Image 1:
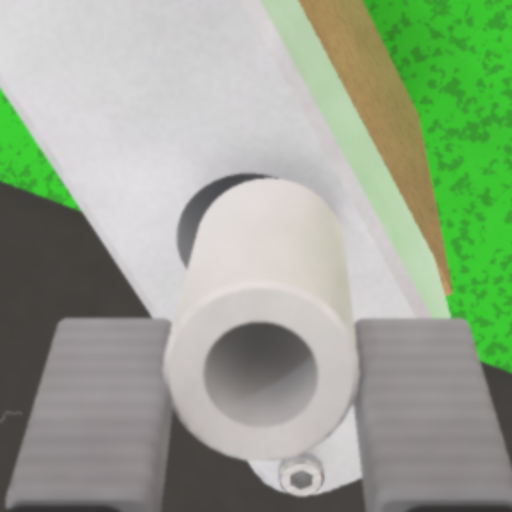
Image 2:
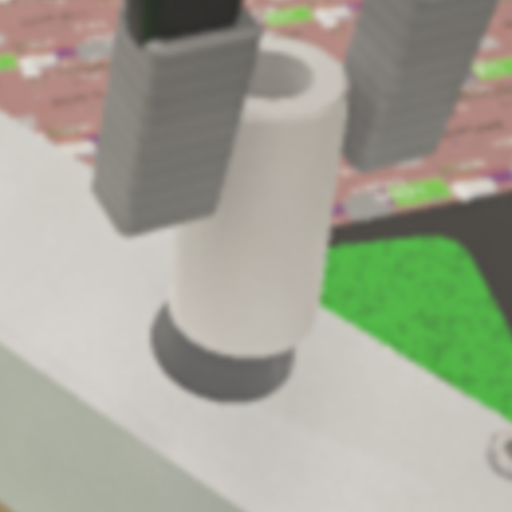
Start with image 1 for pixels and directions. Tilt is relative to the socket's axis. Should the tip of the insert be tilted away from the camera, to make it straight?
No

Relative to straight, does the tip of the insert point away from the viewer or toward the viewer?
away

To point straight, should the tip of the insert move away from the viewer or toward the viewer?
toward

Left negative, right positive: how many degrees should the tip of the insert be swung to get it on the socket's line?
-2°

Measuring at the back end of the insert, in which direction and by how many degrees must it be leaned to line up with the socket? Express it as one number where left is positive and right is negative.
-2°

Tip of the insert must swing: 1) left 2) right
1

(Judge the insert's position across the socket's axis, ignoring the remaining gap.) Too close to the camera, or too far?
Too close.

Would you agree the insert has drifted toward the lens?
Yes

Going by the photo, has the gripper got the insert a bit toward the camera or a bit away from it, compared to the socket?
A bit toward the camera, 1.0 mm.

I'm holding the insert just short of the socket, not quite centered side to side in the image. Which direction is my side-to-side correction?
Leftward.
